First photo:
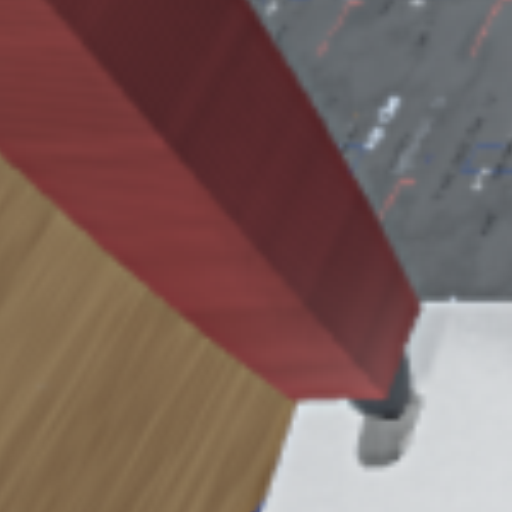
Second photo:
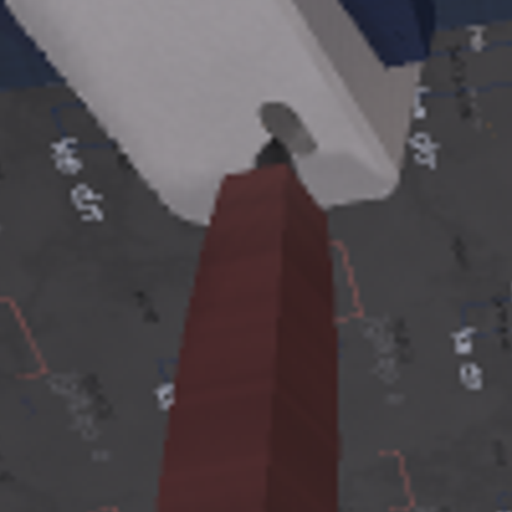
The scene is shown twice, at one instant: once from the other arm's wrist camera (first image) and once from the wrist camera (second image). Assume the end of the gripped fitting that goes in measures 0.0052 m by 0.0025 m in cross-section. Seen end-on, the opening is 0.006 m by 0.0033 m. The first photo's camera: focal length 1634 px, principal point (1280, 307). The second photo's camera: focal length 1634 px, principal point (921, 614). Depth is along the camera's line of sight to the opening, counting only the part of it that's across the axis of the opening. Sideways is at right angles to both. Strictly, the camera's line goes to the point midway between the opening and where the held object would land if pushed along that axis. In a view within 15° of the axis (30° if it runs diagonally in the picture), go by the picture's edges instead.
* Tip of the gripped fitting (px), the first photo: (398, 402)
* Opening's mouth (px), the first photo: (388, 424)
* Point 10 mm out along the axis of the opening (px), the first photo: (310, 341)
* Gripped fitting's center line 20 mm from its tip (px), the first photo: (216, 180)
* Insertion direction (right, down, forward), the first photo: [-0.02, 0.54, 0.84]
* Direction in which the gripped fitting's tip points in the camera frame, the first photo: [0.06, 0.62, 0.78]
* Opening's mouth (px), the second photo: (286, 130)
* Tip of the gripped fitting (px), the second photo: (279, 150)
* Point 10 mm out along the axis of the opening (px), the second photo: (264, 216)
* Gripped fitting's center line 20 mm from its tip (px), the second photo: (264, 346)
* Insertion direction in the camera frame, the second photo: [-0.02, -0.86, 0.52]
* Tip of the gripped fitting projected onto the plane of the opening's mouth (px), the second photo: (282, 140)
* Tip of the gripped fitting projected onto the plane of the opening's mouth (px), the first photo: (407, 411)

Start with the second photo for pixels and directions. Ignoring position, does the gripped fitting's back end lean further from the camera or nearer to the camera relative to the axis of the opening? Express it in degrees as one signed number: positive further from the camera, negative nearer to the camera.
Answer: 2

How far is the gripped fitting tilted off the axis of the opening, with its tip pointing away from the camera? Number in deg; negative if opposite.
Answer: -2

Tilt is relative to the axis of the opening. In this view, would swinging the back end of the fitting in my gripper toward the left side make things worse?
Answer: No

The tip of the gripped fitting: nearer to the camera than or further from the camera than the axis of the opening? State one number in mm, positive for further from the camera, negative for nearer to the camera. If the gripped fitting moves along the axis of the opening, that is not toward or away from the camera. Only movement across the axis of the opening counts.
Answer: 1.3

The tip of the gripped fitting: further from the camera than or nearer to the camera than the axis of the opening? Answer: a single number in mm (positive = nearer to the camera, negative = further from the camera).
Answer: -1.3

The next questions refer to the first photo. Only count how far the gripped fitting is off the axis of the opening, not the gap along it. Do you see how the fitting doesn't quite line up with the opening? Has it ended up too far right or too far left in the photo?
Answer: It's ended up too far right.

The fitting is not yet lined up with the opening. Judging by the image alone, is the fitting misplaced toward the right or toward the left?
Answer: Toward the right
